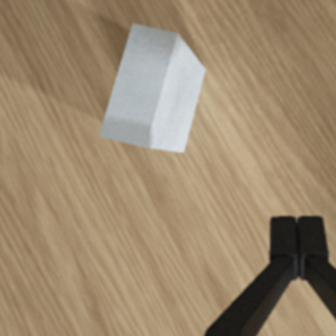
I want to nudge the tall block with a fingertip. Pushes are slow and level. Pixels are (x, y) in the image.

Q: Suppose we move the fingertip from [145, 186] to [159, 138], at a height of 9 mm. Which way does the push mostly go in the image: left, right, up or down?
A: up

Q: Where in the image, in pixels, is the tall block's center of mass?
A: [161, 97]

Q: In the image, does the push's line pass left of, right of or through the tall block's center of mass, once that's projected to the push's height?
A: Through it

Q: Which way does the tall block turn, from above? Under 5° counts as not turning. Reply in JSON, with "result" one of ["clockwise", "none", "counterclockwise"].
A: {"result": "none"}
